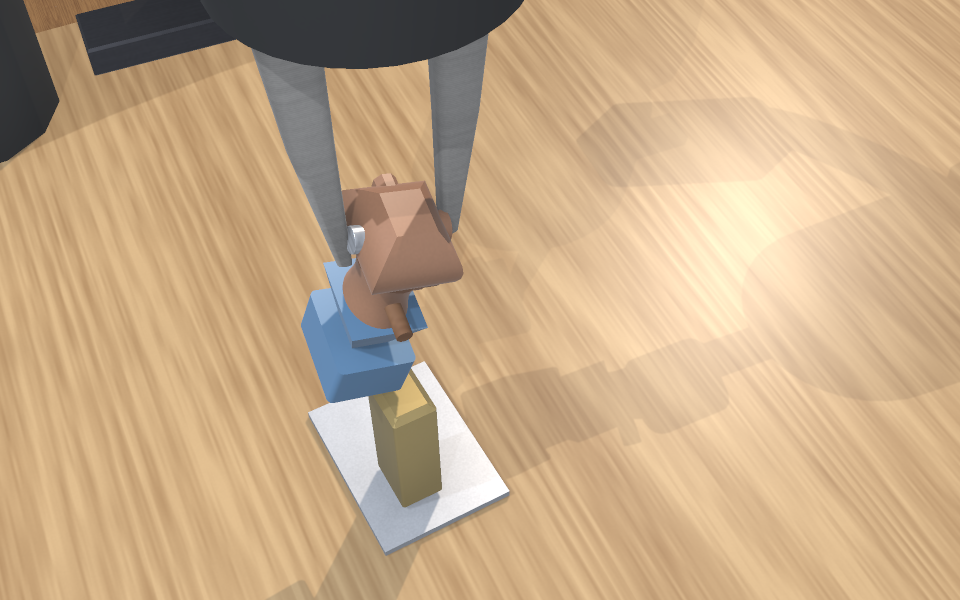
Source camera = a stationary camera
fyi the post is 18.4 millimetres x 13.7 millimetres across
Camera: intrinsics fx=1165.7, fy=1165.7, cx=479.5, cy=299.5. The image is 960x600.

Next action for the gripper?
Swing the held object's top 17° to the left and 8° away from the viewer, pivoting on its bottom. Twist it 6° anticlockwise, as seen from its top. Shift the held object 12.4 mm to the right and 9.4 mm toward the viewer. Then slide it straight on.

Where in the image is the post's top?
(400, 391)

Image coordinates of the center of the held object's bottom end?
(351, 355)

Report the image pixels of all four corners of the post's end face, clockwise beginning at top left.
(369, 379), (406, 363), (432, 404), (394, 421)

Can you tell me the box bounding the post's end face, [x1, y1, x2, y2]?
[369, 363, 432, 421]

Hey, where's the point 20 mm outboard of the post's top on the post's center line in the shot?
(395, 348)

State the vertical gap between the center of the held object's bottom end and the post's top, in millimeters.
7.4

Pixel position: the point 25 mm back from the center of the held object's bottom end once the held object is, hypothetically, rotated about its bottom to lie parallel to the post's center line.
(341, 298)

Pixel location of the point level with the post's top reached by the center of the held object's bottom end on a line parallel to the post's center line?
(353, 371)
